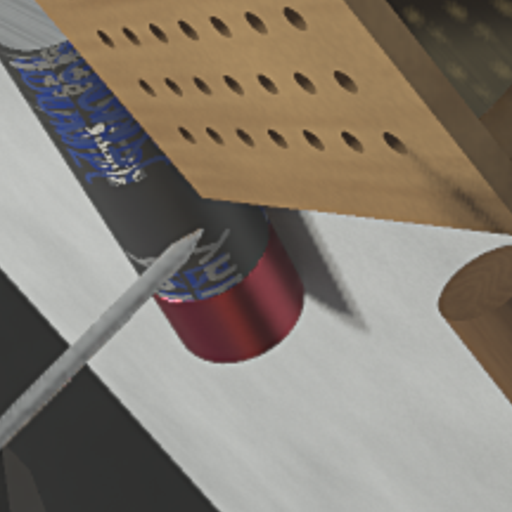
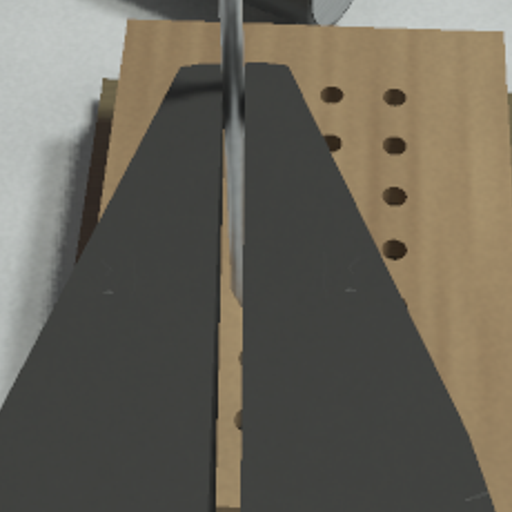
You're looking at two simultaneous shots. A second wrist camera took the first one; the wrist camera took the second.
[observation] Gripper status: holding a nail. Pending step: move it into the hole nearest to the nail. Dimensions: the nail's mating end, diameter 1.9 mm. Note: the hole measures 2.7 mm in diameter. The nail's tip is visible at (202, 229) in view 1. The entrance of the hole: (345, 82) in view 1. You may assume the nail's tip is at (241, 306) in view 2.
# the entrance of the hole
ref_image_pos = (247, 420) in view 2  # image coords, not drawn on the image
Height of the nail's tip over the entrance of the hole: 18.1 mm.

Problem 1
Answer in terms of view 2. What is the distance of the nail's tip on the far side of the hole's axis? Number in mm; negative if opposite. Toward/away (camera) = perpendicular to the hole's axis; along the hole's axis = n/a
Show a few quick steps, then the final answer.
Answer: View 2: tip at (241, 306), hole at (247, 420)
View 1: tip at (202, 229), hole at (345, 82)
Let g be the gap along the axis, d the offset away from view 2's camera, and s the offset to the right in view 2
s ≈ -0.2 mm
In view 2 it looks 10.2 mm out along the axis: 0.55 g + 0.83 d = 10.2
In view 1 it looks 16.9 mm out along the axis: 0.93 g + 0.36 d - 0.1 s = 16.9
Solving: g = 18.0 mm, d = 0.4 mm
Answer: 0.4
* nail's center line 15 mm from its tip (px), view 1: (78, 355)
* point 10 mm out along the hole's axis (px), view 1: (266, 161)
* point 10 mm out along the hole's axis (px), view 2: (245, 359)
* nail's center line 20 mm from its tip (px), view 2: (236, 165)
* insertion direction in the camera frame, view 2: [0.04, 0.78, 0.62]
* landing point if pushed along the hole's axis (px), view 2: (245, 418)
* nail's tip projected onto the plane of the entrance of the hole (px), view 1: (346, 84)
